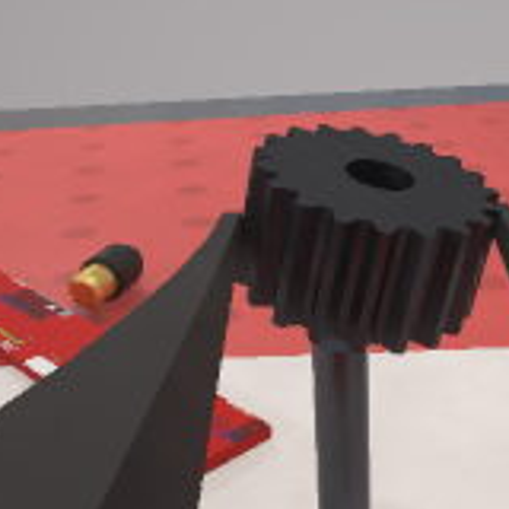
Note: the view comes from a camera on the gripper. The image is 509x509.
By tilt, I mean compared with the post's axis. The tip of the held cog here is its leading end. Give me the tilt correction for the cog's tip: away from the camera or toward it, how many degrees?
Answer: Toward the camera, 7°
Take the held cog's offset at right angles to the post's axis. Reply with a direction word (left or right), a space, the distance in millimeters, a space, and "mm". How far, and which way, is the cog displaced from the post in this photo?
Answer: right 2.9 mm
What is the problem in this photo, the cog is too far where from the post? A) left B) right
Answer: B
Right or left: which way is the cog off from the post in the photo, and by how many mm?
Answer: Right, 2.9 mm
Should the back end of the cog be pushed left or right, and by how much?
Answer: Left, 12°
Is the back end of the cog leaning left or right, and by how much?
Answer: Right, 12°
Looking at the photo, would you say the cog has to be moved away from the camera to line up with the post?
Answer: Yes
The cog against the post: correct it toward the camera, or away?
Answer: away
